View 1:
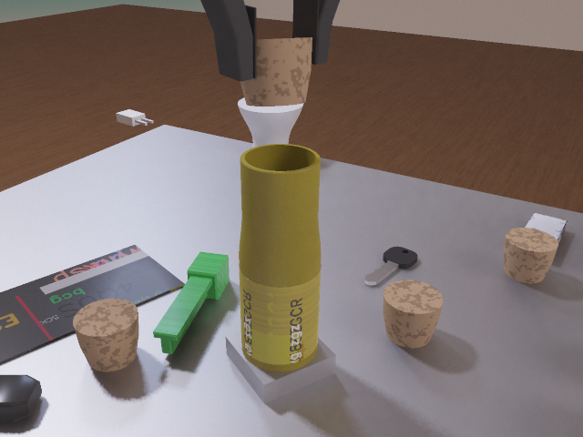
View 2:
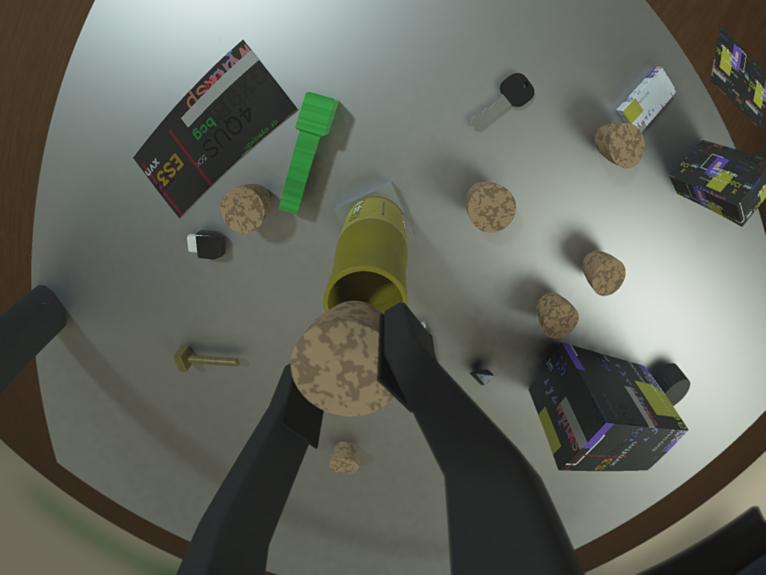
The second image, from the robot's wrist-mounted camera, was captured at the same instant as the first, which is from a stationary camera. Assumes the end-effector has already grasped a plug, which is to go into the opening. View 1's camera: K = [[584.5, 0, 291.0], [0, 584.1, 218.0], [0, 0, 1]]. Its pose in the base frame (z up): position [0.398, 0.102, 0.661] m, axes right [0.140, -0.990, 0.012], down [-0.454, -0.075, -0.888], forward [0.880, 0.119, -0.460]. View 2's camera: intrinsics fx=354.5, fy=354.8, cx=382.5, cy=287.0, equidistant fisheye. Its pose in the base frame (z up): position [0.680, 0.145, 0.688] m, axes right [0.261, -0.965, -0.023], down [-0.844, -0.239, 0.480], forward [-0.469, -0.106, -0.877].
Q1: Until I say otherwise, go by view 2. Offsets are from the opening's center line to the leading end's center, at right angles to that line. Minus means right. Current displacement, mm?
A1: 1.8 mm

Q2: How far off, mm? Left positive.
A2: 1.8 mm
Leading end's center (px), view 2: [355, 334]
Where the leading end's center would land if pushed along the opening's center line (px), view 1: [275, 155]
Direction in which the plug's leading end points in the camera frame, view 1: [0.04, 0.96, 0.29]

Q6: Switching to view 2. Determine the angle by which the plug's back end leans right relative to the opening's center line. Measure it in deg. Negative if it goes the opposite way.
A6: -3

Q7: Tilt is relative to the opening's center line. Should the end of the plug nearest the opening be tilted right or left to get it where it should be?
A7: left
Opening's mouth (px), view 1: [280, 157]
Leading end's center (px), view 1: [275, 103]
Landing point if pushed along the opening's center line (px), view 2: [360, 300]

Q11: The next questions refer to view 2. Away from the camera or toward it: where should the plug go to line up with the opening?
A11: Away from it

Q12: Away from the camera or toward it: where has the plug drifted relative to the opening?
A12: Toward it
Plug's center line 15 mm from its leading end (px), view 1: [274, 62]
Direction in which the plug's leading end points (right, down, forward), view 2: [0.05, -0.31, 0.95]
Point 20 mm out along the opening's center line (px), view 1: [280, 107]
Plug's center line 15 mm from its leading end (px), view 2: [349, 357]

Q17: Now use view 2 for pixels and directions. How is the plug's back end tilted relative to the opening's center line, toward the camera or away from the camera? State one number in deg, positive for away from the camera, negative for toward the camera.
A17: -11
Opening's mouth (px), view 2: [365, 305]
